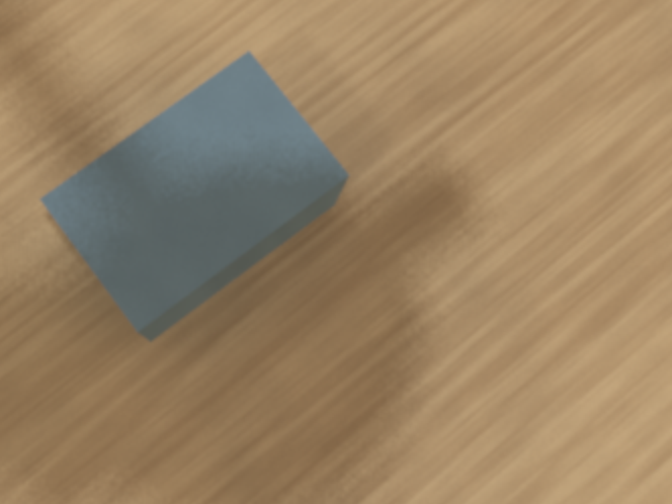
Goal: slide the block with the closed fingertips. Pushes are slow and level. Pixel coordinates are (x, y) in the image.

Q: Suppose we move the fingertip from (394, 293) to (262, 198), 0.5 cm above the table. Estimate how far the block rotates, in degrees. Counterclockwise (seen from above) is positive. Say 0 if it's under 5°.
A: 14

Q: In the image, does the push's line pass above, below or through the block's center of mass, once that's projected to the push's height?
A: Above it

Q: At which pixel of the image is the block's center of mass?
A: (197, 202)
